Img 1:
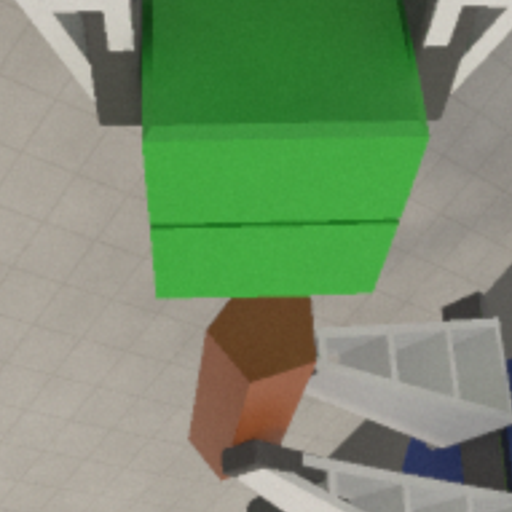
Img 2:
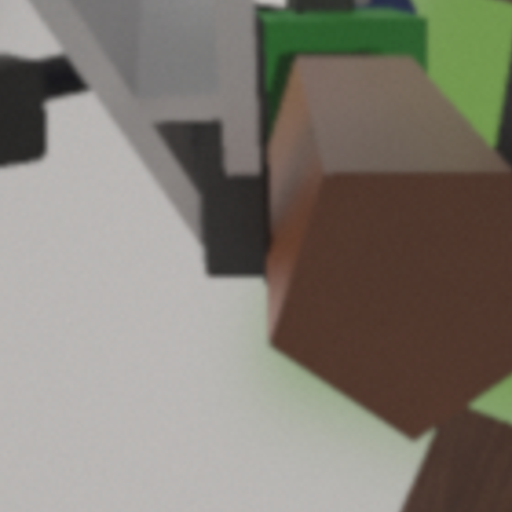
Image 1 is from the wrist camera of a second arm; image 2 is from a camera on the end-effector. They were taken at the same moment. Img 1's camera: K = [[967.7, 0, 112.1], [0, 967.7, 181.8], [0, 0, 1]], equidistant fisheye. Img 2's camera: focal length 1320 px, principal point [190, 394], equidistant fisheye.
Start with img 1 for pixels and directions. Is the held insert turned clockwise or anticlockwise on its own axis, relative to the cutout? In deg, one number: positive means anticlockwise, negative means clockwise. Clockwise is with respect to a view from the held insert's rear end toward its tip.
-1

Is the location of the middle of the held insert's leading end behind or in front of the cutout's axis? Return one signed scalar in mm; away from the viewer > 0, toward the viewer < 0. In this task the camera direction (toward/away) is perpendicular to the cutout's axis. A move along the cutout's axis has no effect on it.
-1.2

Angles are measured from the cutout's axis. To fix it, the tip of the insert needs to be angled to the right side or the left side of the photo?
It needs to be angled to the left side.

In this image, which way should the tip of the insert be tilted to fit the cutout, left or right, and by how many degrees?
Left, 3 degrees

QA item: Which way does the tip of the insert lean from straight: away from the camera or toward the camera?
The tip leans 3° away from the camera.

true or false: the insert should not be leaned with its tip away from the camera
true
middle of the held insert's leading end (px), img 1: [266, 329]
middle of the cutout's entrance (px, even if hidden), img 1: [260, 205]
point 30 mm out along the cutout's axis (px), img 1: [251, 284]
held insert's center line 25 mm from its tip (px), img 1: [252, 376]
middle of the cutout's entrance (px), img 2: [332, 120]
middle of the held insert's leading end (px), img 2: [354, 133]
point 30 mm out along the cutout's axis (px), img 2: [353, 144]
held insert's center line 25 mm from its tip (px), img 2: [370, 174]
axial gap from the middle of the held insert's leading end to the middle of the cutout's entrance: 47.9 mm
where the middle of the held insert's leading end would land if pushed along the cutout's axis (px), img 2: [320, 97]
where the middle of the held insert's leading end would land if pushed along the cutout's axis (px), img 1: [284, 215]
